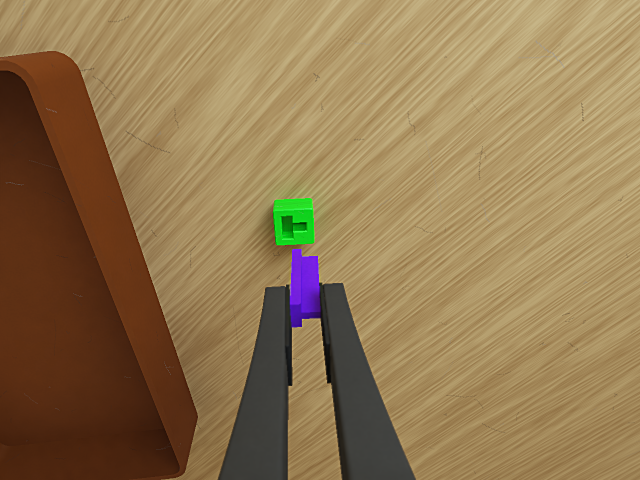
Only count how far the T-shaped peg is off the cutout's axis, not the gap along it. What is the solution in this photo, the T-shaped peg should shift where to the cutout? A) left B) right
A

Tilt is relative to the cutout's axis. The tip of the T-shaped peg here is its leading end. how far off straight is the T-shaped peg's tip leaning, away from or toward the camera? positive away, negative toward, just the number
-3°
